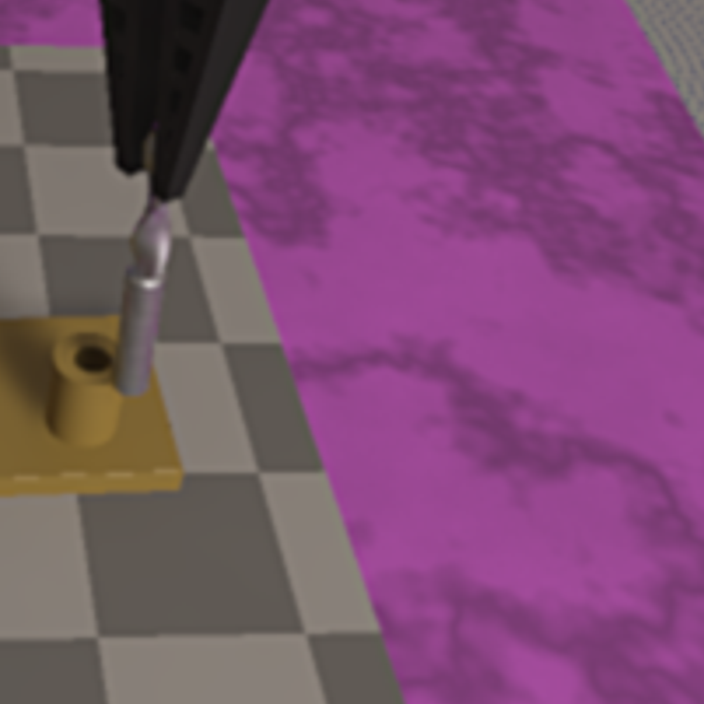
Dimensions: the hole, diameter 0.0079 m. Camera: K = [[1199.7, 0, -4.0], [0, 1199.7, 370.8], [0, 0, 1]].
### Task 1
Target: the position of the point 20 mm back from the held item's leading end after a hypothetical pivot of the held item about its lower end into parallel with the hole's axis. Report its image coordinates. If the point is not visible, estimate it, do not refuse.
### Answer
[145, 314]

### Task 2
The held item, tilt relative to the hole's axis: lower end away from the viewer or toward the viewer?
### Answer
toward

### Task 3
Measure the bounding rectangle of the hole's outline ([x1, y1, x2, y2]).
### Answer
[72, 345, 110, 371]

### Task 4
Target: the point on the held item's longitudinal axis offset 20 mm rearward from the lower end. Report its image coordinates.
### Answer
[140, 310]

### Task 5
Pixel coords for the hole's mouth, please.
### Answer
[91, 358]

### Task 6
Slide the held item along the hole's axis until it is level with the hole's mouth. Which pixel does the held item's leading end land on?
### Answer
[129, 387]

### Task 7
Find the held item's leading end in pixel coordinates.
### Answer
[129, 386]

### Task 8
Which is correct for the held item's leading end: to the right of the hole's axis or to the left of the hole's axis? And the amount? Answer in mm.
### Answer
9 mm right

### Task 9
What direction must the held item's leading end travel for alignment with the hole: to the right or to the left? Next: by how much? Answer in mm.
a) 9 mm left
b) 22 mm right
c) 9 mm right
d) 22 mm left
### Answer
a

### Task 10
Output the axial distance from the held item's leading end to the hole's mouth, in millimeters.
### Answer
0

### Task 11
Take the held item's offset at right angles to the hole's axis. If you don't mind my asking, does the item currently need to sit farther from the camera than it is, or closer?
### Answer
farther

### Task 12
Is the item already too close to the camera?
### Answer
Yes

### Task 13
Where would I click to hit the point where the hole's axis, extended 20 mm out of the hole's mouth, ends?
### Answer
[104, 286]

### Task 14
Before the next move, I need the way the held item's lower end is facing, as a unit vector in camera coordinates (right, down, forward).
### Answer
[-0.03, 0.75, 0.66]
